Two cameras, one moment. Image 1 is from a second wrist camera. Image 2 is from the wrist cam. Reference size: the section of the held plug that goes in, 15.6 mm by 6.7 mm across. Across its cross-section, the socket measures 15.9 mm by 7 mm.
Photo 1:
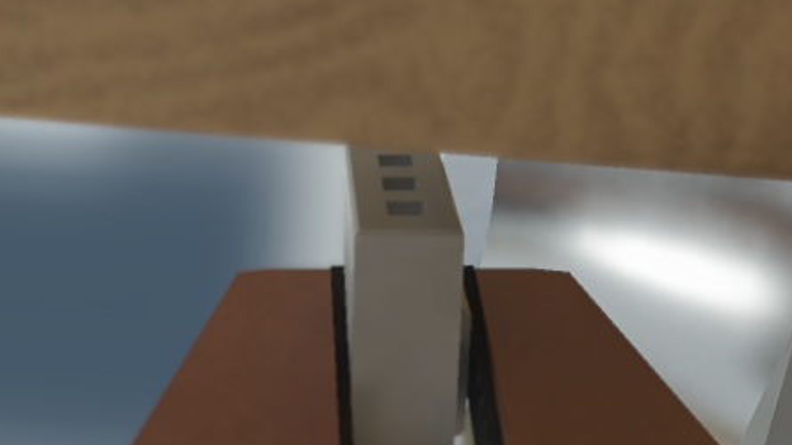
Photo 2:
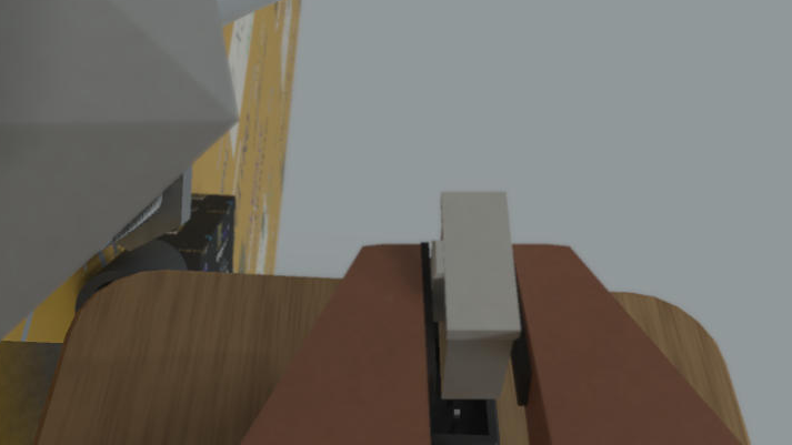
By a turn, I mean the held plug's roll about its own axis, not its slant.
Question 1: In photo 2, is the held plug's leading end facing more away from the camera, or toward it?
away
